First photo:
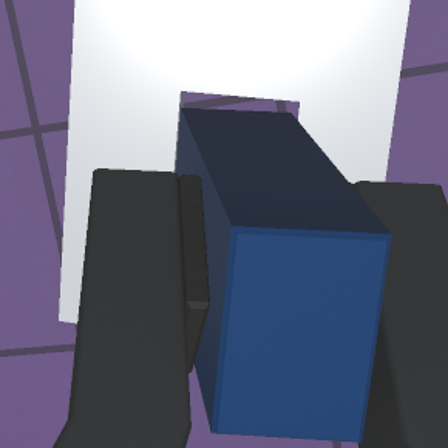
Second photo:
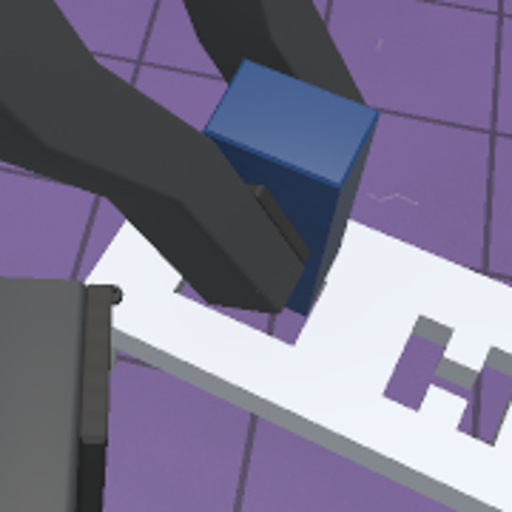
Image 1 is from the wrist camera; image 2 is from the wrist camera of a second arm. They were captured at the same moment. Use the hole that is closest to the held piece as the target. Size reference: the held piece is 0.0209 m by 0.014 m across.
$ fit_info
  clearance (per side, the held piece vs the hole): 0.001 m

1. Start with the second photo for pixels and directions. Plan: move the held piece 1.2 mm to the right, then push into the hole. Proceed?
No. That move goes the wrong way. Tilt the held piece's back end 2° to the right and 12° further from the camera, pivoting on its tip. Move the held piece 1.2 mm to the left. Then slide it straight in.
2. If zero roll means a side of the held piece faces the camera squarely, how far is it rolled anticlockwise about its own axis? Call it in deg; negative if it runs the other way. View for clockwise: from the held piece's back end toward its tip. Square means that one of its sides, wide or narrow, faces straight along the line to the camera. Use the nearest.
-15
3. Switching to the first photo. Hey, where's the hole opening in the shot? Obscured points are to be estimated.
[231, 175]
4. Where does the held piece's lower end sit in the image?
[227, 186]
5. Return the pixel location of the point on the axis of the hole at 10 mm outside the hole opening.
[226, 198]
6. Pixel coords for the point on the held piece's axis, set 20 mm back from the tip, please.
[253, 241]
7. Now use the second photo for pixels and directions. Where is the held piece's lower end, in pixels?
[265, 259]
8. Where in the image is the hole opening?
[250, 286]
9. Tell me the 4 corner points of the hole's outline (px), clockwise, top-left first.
[210, 230], [327, 281], [293, 346], [173, 291]
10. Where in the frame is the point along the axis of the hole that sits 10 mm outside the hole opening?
[260, 252]
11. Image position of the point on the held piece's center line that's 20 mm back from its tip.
[276, 203]
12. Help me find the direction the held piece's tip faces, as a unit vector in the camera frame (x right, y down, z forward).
[0.09, 0.45, 0.89]
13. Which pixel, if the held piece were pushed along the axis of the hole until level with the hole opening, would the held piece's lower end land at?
[257, 289]
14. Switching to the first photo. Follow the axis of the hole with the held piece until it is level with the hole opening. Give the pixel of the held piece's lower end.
[232, 167]
